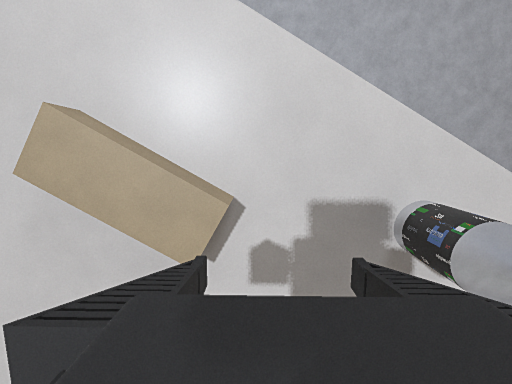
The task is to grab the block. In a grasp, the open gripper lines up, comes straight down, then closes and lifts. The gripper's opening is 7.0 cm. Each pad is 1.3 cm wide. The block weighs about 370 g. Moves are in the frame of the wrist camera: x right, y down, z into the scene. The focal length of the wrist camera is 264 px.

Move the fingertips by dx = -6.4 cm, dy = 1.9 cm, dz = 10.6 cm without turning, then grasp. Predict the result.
It slips out as the fingers close.

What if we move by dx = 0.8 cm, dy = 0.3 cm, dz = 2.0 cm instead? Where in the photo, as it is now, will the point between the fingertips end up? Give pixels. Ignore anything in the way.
(289, 266)

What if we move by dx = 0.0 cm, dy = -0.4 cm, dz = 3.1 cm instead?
(274, 249)

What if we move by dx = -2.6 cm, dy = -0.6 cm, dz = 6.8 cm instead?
(235, 236)

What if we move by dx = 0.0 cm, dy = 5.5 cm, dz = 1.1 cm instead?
(277, 368)
